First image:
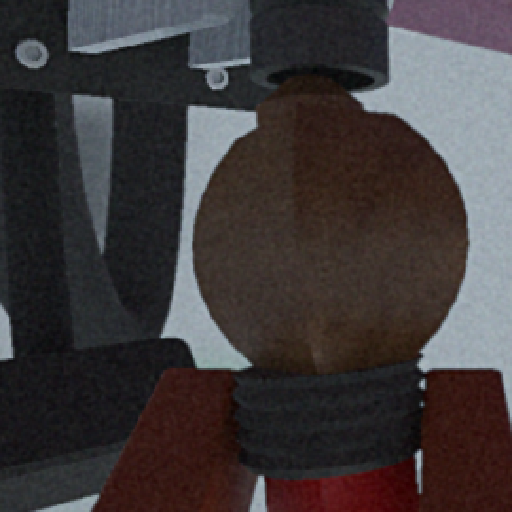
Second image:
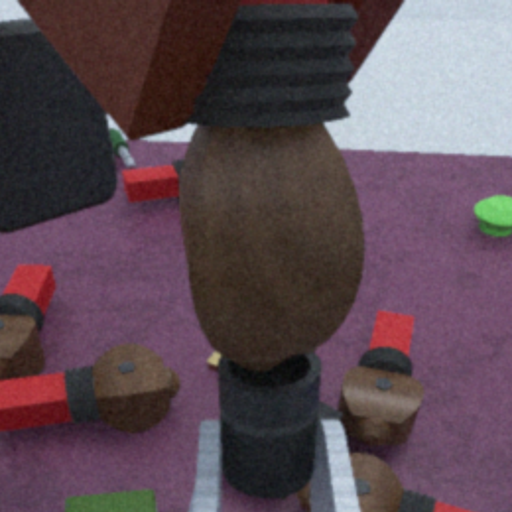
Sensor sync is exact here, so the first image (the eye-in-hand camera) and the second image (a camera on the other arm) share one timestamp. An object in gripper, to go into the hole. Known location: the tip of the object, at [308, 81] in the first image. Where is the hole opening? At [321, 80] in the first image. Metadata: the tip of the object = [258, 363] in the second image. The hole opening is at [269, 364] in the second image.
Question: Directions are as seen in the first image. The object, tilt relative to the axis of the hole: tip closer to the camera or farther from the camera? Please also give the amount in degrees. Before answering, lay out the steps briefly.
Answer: If it were straight, the object would be seen about 77° from end-on
It's seen about 73° from end-on
Its tail end leans 77 - 73 = 4° closer to the camera, so its tip points farther from the camera
So: Farther, 4°

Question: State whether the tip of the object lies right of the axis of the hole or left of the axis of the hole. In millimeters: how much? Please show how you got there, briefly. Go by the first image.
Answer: Tip at [308, 81], hole at [321, 80]
Gap along the axis ≈ 0.4 mm
Pushed straight in, it lands at [308, 78]
Its miss has a component of 13.0 px left
Scale that way ≈ 8.13 px/mm
Offset = 13.0 / 8.13 = 1.6 mm
So: Left, 1.6 mm

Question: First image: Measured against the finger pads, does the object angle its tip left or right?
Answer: Left

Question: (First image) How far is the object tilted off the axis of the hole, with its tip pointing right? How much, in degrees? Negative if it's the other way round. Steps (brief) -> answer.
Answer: Tip at [308, 81]
50 mm back along its center line: [339, 485]
If it were straight, that would be at [317, 478]
The difference has a component of 21.4 px right
At about 8.17 px/mm, that's 21.4 / 8.17 = 2.6 mm
Its tail end leans asin(2.6 / 50) = 3° that way, so its tip points left
So: -3
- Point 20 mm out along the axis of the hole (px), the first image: [325, 239]
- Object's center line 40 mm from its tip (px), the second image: [259, 68]
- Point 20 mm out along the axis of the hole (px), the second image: [271, 242]
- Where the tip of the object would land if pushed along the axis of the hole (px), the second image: [258, 365]
